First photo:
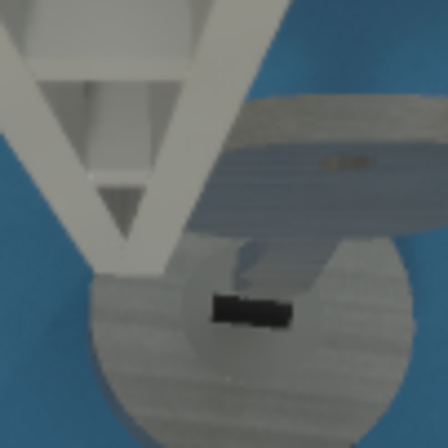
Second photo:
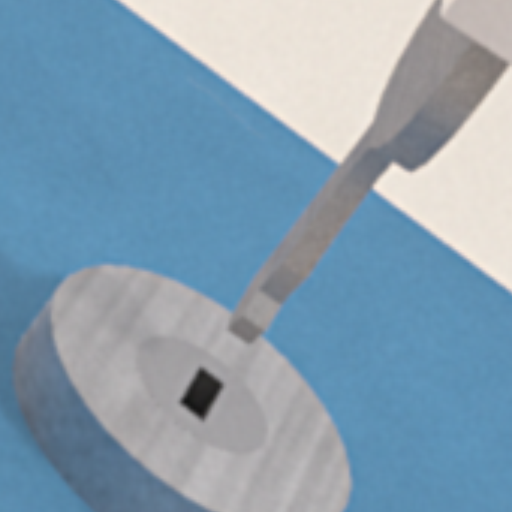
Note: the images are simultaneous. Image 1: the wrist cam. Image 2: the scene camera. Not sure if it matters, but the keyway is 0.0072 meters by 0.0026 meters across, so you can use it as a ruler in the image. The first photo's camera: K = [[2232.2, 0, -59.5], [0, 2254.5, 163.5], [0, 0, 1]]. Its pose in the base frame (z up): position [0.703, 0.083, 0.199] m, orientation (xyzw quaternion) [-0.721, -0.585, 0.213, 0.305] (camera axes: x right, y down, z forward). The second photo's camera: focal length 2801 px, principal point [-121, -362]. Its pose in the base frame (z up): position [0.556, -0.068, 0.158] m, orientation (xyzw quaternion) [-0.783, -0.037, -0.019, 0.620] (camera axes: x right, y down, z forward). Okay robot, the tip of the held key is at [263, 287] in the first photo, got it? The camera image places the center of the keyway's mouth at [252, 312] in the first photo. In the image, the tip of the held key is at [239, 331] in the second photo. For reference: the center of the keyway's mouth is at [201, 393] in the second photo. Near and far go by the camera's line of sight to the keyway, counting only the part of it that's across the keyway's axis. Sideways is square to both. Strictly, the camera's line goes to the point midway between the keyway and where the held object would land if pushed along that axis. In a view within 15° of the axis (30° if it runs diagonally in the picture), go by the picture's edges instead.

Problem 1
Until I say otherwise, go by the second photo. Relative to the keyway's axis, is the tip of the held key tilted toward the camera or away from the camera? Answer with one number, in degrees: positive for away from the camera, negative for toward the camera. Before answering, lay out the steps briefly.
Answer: If it were straight, the held key would be seen about 62° from end-on
It's seen about 62° from end-on
Its rear end leans 62 - 62 = 0°
Answer: 0
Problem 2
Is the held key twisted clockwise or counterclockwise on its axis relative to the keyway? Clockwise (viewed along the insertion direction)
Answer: counterclockwise
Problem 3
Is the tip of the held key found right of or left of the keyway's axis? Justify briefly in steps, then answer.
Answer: Tip at [239, 331], keyway at [201, 393]
Gap along the axis ≈ 6.9 mm
Pushed straight in, it lands at [195, 388]
Its miss has a component of 7.8 px left
Scale that way ≈ 12.29 px/mm
Offset = 7.8 / 12.29 = 0.6 mm
Answer: left
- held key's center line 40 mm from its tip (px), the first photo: [337, 154]
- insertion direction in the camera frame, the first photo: [0.00, 0.29, 0.96]
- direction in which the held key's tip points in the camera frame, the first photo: [0.01, 0.29, 0.96]
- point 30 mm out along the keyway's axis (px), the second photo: [401, 132]
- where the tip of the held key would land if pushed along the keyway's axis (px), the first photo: [253, 305]
